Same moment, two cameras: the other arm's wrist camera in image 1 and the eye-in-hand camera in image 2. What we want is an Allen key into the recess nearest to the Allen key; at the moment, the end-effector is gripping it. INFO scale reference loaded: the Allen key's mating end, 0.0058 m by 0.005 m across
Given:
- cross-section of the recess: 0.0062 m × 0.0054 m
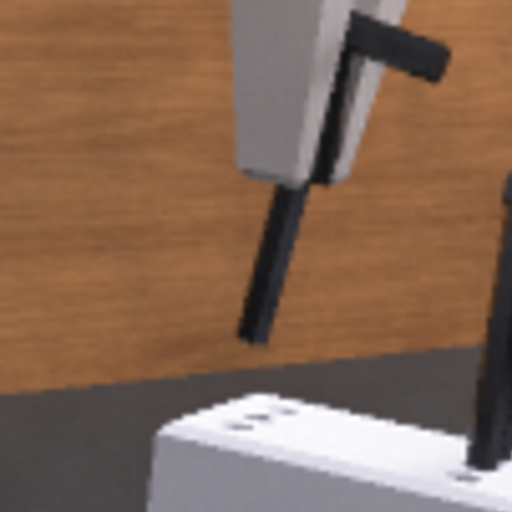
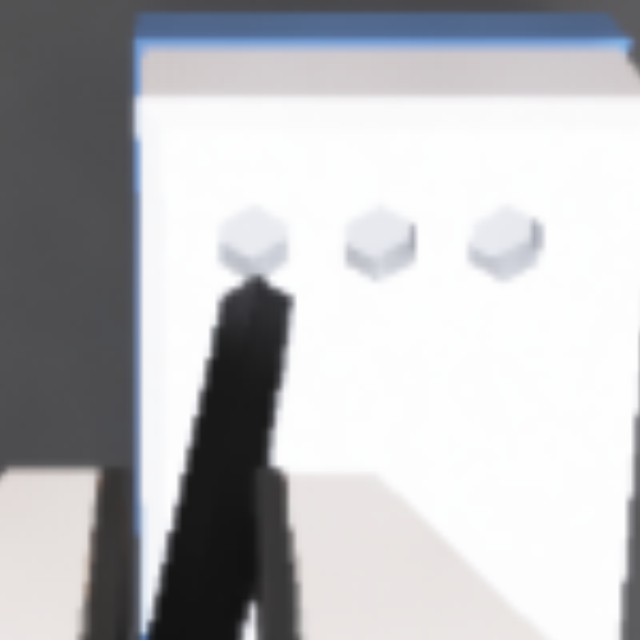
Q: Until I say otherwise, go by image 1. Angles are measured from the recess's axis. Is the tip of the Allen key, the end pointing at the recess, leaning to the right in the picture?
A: No

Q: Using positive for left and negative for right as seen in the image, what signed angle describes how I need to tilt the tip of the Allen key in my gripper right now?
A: -7°

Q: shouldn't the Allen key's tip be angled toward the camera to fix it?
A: yes
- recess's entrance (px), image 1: [237, 426]
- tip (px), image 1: [250, 340]
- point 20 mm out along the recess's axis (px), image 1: [252, 302]
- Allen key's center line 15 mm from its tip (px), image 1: [274, 251]
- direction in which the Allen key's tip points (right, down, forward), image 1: [-0.28, 0.87, 0.40]
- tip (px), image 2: [258, 310]
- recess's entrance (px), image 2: [253, 244]
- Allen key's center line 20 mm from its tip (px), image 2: [228, 468]
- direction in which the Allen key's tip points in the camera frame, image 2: [0.11, -0.57, 0.82]
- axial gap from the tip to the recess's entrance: 14 mm
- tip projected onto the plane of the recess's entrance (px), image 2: [253, 251]
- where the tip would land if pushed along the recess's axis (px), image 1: [240, 426]

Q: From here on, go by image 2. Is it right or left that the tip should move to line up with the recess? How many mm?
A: 0 mm

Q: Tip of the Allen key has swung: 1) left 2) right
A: 2

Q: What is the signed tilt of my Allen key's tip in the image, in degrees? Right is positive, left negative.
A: 7°
